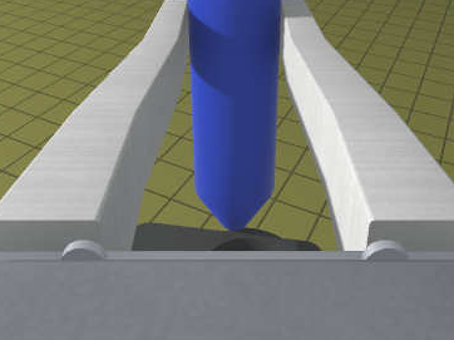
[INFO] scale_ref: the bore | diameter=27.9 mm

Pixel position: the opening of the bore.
[246, 273]
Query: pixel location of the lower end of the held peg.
[234, 220]
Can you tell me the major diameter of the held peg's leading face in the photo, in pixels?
27 px
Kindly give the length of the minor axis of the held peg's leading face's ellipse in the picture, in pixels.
20 px
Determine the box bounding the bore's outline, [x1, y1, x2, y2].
[200, 238, 293, 316]
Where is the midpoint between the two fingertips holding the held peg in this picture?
[234, 20]
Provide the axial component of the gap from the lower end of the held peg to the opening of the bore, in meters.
0.0011 m
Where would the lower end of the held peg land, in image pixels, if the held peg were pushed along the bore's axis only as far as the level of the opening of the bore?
[234, 222]
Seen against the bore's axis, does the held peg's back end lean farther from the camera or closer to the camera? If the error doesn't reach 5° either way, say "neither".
neither
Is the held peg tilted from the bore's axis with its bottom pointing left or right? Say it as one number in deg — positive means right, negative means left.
0
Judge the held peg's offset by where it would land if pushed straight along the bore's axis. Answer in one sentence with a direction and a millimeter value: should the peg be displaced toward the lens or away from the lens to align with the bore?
It should be displaced 20.5 mm toward the lens.
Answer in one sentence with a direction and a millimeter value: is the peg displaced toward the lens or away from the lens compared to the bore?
It is displaced 20.5 mm away from the lens.
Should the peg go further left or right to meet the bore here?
right
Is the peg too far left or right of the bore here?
left
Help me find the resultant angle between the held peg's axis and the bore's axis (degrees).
0°
